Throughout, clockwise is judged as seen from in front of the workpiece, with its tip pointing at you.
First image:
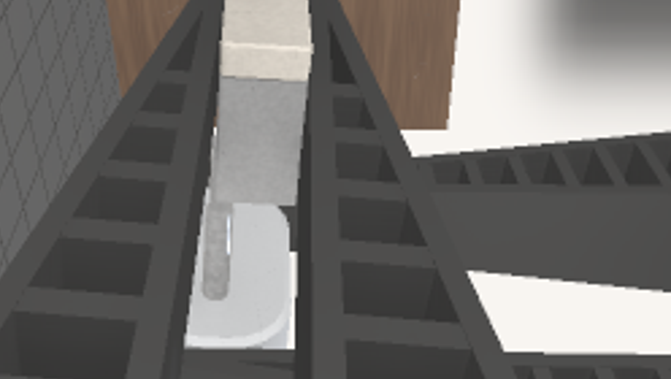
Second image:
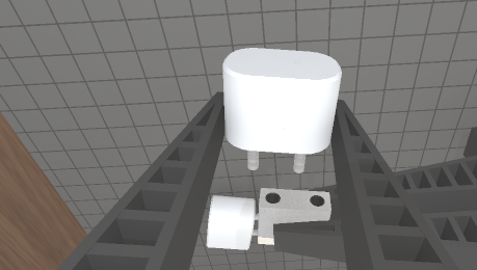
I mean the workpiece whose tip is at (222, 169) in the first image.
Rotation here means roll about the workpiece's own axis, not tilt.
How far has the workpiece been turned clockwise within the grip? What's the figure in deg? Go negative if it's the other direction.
0.0
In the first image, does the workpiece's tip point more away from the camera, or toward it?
toward
